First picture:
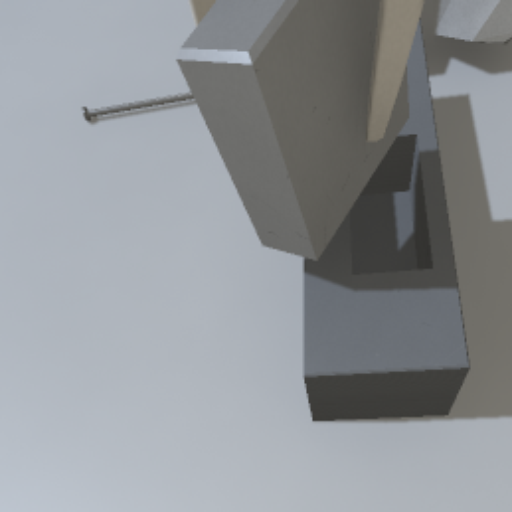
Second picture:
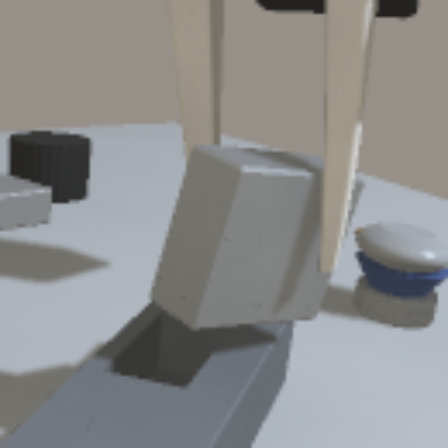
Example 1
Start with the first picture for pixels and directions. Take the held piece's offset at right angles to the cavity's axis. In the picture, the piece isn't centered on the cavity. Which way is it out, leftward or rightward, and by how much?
Leftward, 12.4 mm
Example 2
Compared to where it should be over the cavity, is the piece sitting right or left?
left
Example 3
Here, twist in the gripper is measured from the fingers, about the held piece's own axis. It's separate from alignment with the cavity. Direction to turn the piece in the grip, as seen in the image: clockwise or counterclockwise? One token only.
counterclockwise
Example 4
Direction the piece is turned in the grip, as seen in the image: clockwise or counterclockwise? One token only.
clockwise
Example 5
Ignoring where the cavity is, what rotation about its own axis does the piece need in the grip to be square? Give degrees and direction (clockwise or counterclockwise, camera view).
32° counterclockwise
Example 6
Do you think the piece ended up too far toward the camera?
Yes
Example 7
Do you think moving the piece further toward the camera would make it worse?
Yes
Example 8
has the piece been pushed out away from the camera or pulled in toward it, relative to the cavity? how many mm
pulled in toward the camera, 6.4 mm
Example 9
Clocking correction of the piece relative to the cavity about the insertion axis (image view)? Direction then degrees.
CCW 32 deg
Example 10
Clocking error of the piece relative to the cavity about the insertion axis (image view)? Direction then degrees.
CW 32 deg
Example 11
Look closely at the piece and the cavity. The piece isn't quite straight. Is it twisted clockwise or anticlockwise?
clockwise
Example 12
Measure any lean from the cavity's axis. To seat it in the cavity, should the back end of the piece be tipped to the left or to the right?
right
